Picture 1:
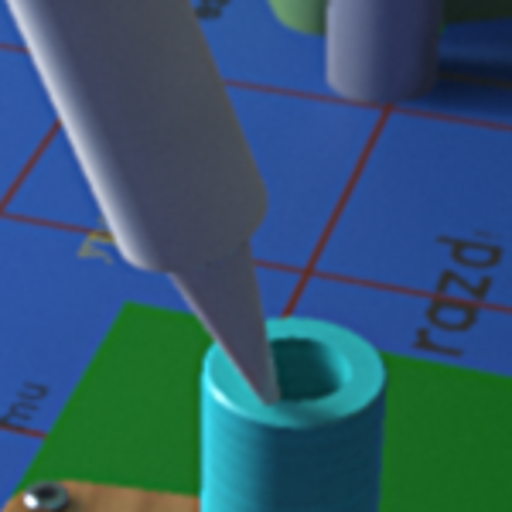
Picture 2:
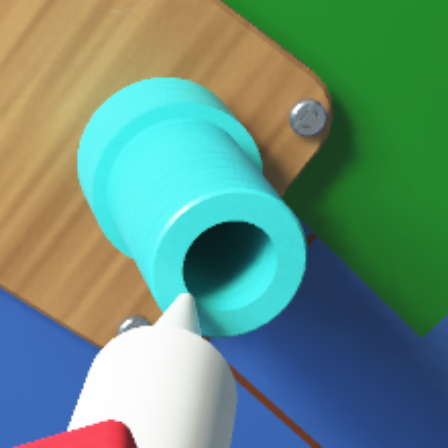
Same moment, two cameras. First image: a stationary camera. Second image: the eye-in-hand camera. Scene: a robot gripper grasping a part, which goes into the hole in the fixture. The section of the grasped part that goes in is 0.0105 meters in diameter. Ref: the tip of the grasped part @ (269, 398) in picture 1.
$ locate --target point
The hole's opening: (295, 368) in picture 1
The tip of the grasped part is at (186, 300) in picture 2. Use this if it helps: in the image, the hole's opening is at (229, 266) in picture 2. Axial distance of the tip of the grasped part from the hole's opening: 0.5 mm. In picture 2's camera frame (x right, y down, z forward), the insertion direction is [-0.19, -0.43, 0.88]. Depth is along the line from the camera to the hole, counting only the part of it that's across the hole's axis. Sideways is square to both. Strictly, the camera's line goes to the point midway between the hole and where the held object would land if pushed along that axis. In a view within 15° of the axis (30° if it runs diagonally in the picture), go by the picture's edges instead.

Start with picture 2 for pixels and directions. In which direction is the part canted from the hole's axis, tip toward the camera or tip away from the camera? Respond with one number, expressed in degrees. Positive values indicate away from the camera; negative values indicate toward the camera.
13
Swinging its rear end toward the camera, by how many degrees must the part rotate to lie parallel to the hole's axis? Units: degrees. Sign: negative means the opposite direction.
-13
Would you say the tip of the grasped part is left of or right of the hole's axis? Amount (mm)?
7 mm left
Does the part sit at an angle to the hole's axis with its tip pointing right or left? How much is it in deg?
15 degrees right
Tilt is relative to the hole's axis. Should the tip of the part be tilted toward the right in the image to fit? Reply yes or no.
no
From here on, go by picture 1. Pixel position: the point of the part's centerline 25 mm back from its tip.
(197, 229)
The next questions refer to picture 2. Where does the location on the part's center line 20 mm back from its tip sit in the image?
(168, 369)
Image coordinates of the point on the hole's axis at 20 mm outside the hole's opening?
(277, 339)
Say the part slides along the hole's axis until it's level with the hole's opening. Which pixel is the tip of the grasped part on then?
(185, 299)
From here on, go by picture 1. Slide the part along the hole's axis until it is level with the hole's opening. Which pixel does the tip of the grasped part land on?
(269, 402)
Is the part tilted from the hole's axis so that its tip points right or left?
Right
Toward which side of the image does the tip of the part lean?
Right
